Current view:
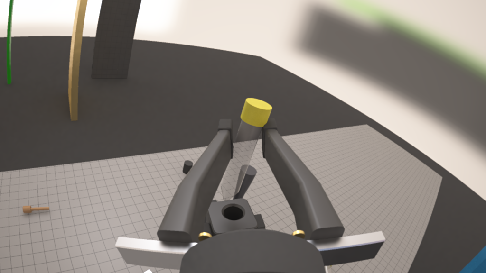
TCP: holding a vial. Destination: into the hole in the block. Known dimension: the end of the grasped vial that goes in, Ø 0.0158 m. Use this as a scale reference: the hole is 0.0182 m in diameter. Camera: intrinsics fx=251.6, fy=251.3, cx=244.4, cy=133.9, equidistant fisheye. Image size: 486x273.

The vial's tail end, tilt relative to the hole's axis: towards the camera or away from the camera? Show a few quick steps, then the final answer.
Tip at [225, 200]
50 mm back along its center line: [242, 152]
If it were straight, that would be at [228, 151]
The difference has a component of 1.4 px away from the camera
At about 0.71 px/mm, that's 1.4 / 0.71 = 2.0 mm
Its tail end leans asin(2.0 / 50) = 2° that way, so its tip points towards the camera
Answer: away

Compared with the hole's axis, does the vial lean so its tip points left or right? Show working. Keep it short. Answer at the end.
Tip at [225, 200]
50 mm back along its center line: [242, 152]
If it were straight, that would be at [228, 151]
The difference has a component of 14.2 px right
At about 1.33 px/mm, that's 14.2 / 1.33 = 10.7 mm
Its tail end leans asin(10.7 / 50) = 12° that way, so its tip points left
Answer: left
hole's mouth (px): [233, 211]
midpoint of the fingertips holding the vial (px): [247, 134]
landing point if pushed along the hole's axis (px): [225, 213]
